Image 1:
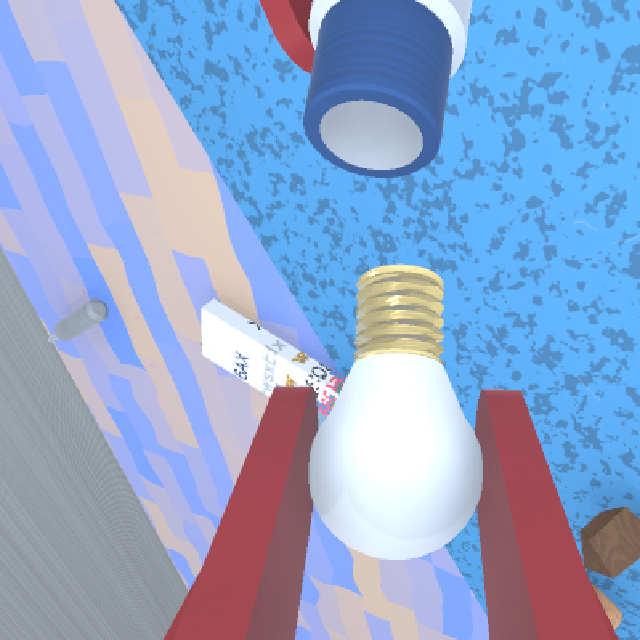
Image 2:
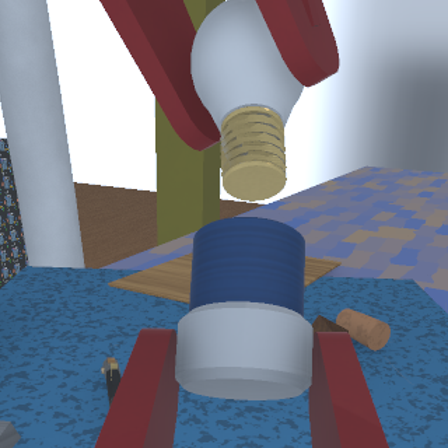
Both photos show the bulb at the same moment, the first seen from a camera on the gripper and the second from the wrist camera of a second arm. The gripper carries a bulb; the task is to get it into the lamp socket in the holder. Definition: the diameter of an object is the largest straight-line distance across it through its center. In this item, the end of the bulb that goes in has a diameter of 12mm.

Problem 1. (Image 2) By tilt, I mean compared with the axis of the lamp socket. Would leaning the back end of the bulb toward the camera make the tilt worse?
No
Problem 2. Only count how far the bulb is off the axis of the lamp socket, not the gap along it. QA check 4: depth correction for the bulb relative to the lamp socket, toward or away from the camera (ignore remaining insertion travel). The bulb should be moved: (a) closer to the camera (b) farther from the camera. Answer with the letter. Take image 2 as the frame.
a
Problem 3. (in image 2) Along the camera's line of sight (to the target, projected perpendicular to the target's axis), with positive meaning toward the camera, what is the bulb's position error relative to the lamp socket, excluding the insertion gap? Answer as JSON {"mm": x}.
{"mm": -9.9}
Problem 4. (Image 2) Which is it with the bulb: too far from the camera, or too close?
Too far from the camera, 9.9 mm.
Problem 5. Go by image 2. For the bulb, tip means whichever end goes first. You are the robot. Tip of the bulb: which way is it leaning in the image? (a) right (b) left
a
